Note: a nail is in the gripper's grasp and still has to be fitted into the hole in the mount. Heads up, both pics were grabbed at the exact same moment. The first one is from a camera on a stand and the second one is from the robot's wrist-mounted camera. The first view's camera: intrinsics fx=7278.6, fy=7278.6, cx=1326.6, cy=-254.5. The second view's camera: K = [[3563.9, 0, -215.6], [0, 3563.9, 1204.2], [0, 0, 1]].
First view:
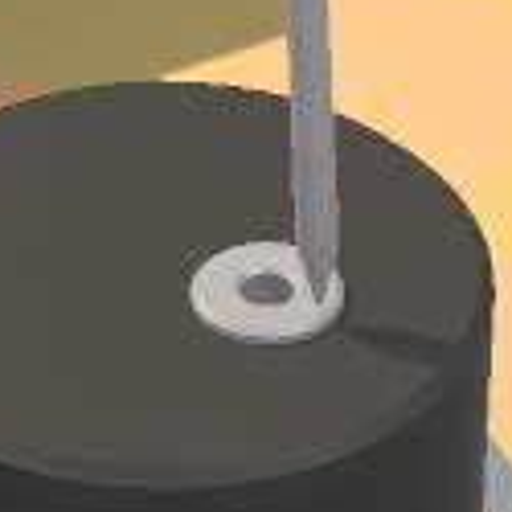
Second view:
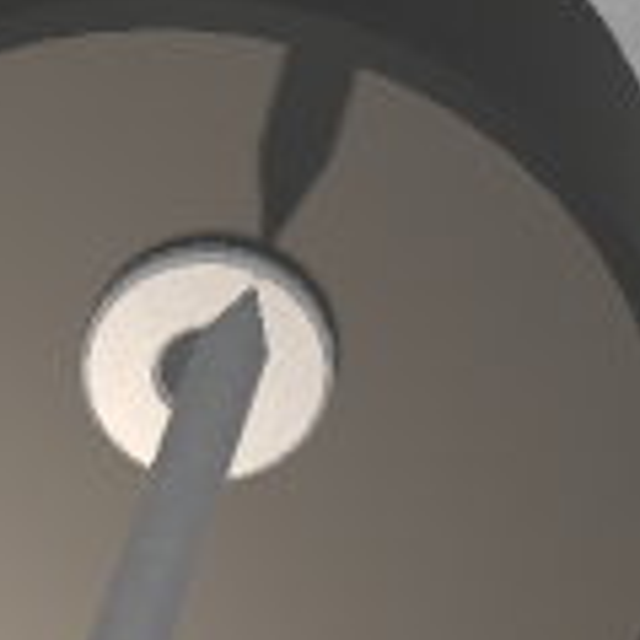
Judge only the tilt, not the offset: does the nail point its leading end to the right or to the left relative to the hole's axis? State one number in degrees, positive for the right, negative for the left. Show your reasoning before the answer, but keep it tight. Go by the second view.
Leading end at (252, 292)
20 mm back along its center line: (167, 532)
If it were straight, that would be at (228, 501)
The difference has a component of 56.5 px to the left
At about 23.33 px/mm, that's 56.5 / 23.33 = 2.4 mm
Its tail end leans asin(2.4 / 20) = 7° that way, so its leading end points to the right
Answer: 7
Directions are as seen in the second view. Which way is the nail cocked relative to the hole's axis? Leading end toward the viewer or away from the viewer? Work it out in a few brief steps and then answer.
If it were straight, the nail would be seen about 26° from end-on
It's seen about 32° from end-on
Its tail end leans 32 - 26 = 6° away from the viewer, so its leading end points toward the viewer
Answer: Toward
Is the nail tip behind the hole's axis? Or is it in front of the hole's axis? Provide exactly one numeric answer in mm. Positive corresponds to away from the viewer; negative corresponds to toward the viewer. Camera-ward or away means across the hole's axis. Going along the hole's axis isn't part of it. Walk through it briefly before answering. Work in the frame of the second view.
The second view: leading end at (252, 292), hole at (205, 374)
The first view: leading end at (319, 302), hole at (267, 286)
Let g be the gap along the axis, d the offset away from the second view's camera, and s the offset to the right in the second view
s ≈ 1.7 mm
In the second view it looks -3.9 mm out along the axis: 0.45 g + 0.89 d - 0.01 s = -3.9
In the first view it looks -1.3 mm out along the axis: 0.79 g + 0.15 d - 0.6 s = -1.3
Solving: g = 0.5 mm, d = -4.6 mm
Answer: -4.6
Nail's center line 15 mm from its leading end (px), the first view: (312, 137)
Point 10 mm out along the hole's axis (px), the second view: (192, 475)
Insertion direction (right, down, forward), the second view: [0.15, -0.64, 0.75]
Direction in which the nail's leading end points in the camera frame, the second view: [0.27, -0.69, 0.67]
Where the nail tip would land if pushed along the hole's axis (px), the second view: (252, 287)
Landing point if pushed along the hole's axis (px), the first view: (319, 308)
